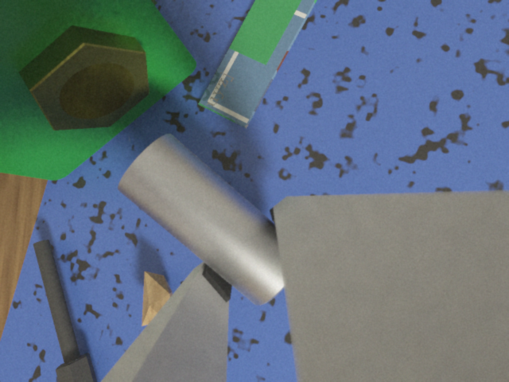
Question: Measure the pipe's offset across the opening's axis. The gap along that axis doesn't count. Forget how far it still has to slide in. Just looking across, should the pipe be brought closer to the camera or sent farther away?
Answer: closer
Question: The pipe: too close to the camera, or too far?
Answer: Too far
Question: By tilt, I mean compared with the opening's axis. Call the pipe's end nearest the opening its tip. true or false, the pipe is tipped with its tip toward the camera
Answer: true
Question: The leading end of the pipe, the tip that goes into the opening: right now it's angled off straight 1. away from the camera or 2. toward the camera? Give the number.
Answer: 2
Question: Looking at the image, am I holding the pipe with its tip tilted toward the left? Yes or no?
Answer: Yes
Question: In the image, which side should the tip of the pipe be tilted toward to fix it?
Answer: Right
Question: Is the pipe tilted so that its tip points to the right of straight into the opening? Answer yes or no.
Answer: no
